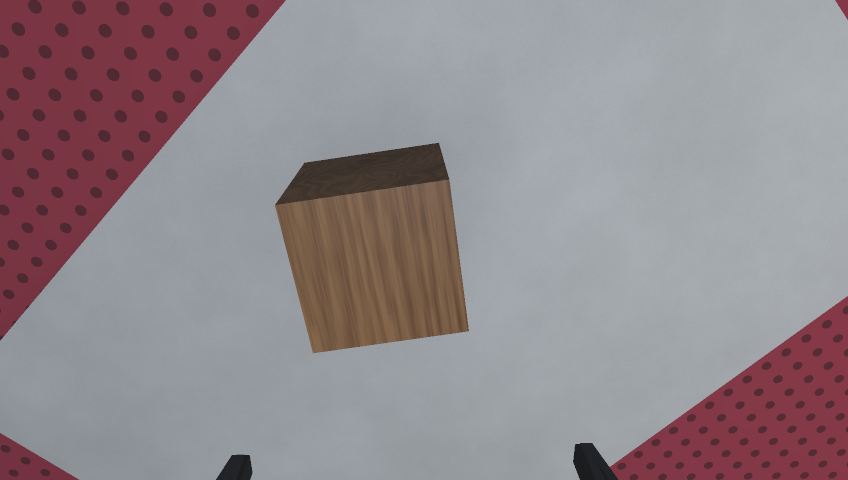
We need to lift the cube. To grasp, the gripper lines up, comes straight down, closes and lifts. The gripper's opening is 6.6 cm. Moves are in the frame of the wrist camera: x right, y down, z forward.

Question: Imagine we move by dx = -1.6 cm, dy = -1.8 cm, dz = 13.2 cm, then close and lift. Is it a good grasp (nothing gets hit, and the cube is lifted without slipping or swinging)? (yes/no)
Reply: no

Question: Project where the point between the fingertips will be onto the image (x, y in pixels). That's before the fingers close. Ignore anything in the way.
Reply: (383, 300)

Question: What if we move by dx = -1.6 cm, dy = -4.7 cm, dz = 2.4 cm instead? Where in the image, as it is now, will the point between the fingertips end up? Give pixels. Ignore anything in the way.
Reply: (351, 231)

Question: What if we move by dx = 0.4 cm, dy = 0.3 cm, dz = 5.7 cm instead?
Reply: (429, 393)

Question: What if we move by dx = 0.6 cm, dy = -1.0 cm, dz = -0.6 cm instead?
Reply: (446, 417)

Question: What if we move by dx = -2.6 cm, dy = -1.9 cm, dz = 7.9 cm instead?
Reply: (342, 313)

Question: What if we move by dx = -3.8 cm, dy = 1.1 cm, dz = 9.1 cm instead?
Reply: (315, 391)
